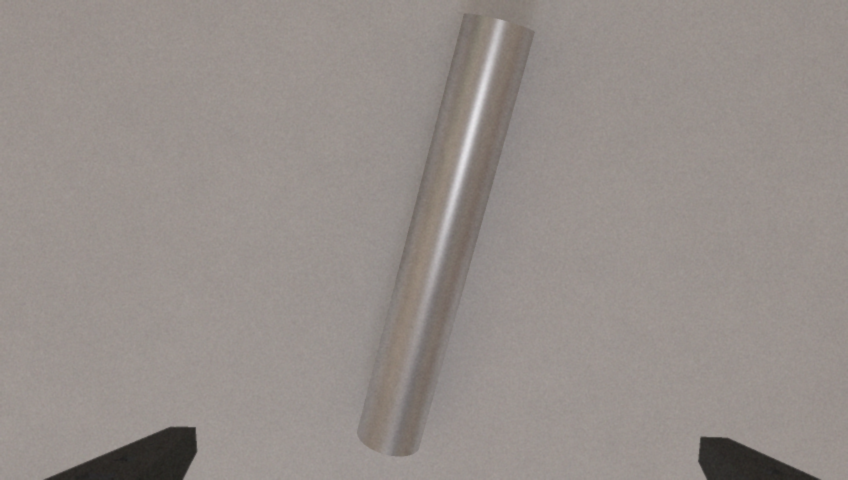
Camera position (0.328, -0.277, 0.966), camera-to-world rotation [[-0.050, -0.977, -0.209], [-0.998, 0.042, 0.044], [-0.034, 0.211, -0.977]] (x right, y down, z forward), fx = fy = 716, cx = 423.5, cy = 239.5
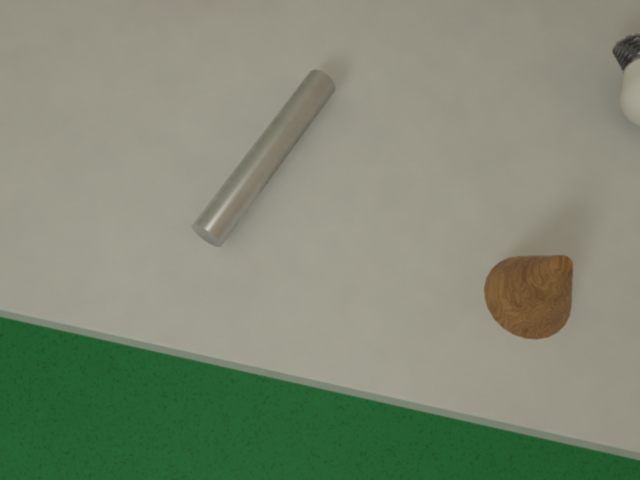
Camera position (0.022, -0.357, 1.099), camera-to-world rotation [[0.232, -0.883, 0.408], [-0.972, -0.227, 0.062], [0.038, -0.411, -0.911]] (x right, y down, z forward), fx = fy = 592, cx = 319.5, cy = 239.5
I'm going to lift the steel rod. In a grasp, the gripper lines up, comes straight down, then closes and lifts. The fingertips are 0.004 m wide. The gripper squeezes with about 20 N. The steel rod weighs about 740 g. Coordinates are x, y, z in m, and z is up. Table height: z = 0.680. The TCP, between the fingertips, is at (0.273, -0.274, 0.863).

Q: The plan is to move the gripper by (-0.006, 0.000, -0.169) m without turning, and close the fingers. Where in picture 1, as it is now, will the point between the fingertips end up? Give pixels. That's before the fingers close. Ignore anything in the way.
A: (448, 245)

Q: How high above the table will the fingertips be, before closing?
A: 0.014 m

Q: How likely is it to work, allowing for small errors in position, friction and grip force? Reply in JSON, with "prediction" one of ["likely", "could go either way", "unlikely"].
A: {"prediction": "could go either way"}

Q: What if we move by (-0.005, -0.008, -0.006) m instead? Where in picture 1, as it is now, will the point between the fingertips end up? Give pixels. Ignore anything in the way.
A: (493, 452)
